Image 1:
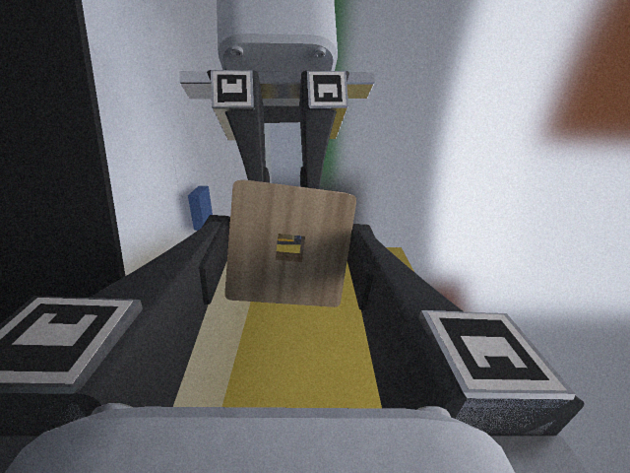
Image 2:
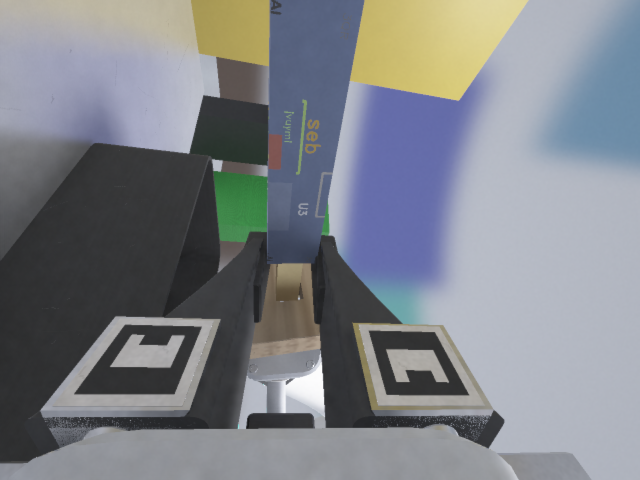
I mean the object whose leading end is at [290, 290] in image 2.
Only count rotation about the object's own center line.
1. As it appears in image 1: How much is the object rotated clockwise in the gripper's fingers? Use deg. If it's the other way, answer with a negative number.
3.3
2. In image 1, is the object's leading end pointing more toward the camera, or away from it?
away
